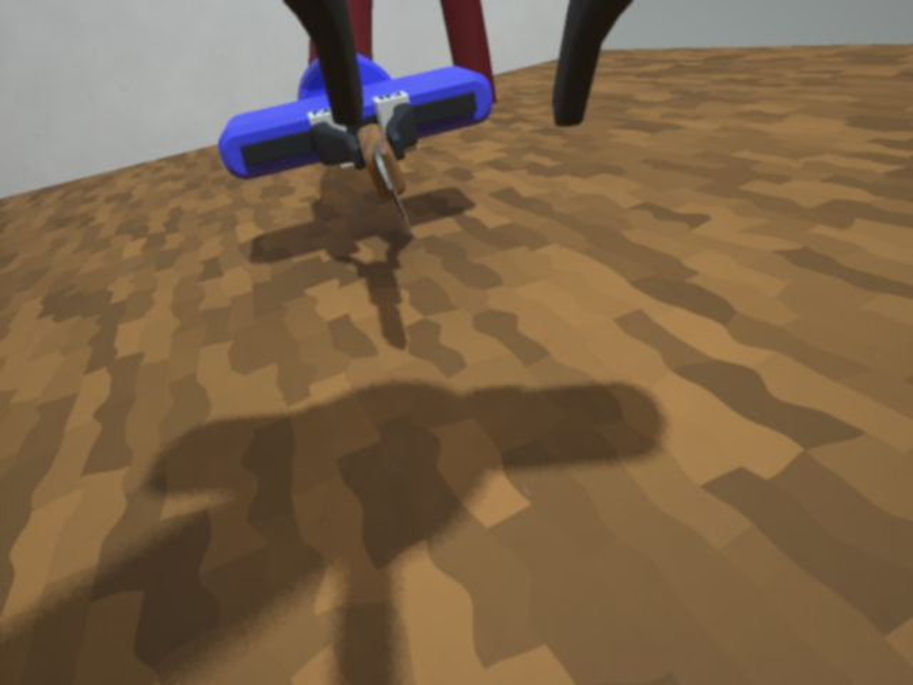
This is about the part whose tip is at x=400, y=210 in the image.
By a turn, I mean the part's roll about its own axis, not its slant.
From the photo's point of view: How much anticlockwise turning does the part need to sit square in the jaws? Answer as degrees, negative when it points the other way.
-10.3
